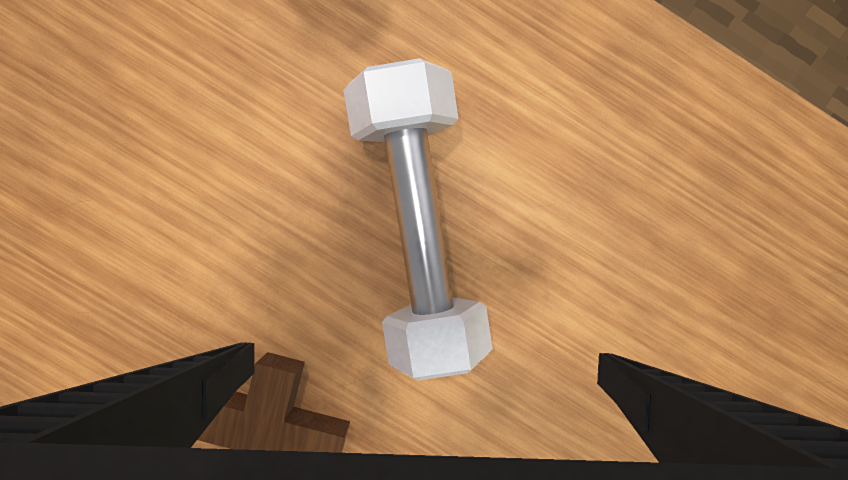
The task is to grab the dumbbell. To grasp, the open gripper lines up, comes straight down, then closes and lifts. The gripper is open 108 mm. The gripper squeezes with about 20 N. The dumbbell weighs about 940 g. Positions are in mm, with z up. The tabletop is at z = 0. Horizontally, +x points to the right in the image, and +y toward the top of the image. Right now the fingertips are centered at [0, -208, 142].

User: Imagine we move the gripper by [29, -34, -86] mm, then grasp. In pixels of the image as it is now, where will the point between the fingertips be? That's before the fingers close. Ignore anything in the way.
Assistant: [483, 371]

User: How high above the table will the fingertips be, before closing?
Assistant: 56 mm

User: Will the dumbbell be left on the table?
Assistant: Yes.

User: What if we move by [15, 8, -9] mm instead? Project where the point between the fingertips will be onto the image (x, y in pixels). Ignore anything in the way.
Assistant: [471, 330]

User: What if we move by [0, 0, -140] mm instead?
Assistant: [426, 286]

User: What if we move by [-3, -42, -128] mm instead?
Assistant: [422, 357]

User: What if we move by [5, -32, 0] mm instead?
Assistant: [441, 460]
